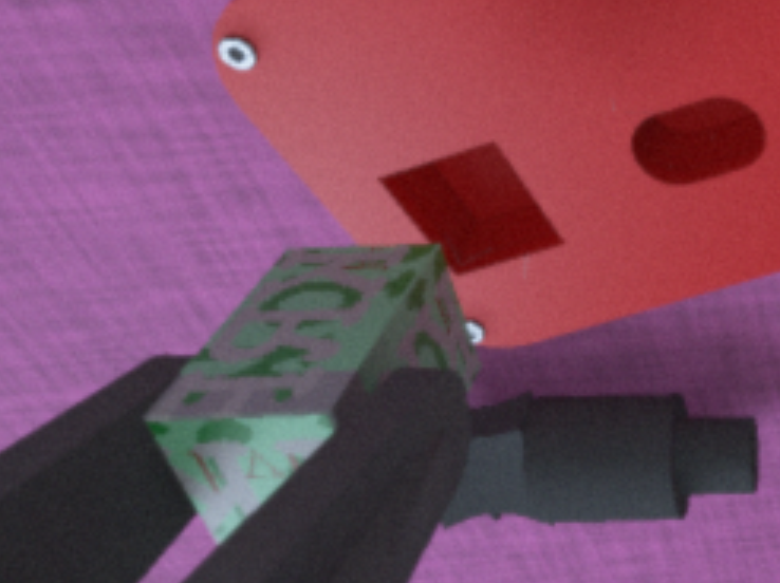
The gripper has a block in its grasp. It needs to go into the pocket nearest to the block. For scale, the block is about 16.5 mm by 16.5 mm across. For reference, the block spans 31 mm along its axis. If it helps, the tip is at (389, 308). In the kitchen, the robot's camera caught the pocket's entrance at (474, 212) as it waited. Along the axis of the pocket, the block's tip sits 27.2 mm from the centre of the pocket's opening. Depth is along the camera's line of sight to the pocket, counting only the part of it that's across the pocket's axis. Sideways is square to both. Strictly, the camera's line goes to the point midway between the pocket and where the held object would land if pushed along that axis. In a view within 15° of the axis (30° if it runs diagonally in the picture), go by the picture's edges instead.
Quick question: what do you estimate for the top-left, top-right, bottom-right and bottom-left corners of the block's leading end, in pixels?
(289, 246), (440, 241), (482, 364), (342, 369)

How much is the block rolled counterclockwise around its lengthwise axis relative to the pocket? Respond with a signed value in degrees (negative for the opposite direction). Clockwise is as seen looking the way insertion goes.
-16

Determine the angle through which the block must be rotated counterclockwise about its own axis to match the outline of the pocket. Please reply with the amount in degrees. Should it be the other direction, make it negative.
16

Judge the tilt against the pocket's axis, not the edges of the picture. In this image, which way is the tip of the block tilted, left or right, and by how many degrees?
Right, 6 degrees

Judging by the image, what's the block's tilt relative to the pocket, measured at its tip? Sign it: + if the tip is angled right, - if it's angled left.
6°

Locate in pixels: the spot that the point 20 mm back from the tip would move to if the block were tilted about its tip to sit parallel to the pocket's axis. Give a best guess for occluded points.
(336, 432)

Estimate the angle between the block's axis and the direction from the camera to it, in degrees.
39

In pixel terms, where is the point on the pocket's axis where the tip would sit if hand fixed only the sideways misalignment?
(423, 346)

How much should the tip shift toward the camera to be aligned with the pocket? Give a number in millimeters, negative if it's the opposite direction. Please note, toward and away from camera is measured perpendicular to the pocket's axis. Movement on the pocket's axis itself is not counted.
-4.0

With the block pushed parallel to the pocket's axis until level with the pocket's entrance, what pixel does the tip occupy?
(446, 174)

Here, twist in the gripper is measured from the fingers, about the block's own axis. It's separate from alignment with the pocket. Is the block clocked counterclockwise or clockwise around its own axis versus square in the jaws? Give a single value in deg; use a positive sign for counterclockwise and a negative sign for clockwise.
6

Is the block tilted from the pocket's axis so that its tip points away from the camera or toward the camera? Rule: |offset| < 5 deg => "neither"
away
